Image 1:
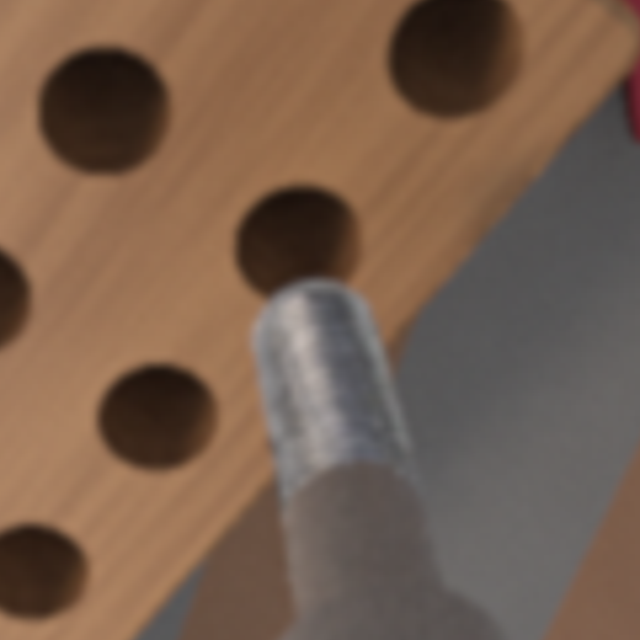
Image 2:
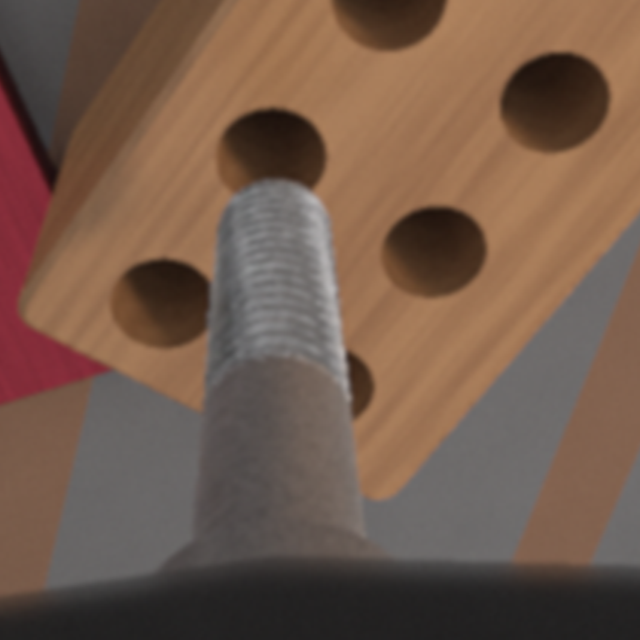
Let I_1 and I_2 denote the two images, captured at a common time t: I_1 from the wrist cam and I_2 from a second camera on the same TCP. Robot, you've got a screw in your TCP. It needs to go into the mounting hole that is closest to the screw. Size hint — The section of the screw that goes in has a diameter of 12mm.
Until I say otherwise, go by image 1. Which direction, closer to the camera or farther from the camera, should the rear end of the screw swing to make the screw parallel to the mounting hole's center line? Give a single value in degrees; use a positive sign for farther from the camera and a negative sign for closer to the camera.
-3

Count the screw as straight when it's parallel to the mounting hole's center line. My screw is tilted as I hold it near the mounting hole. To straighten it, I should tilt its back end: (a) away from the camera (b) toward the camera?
b

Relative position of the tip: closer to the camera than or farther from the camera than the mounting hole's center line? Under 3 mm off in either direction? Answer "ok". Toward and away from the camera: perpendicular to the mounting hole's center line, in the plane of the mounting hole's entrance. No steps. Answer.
ok

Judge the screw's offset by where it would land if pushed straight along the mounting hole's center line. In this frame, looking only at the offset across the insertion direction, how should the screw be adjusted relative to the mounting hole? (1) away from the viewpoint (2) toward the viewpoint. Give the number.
2
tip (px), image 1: (314, 333)
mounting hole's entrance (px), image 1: (298, 245)
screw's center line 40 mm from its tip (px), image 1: (367, 584)
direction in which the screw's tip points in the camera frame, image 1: [-0.02, -0.62, 0.78]
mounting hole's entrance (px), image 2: (271, 158)
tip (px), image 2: (274, 228)
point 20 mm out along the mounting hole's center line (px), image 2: (275, 249)
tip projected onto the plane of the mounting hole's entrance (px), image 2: (270, 149)
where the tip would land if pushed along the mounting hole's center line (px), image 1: (298, 256)
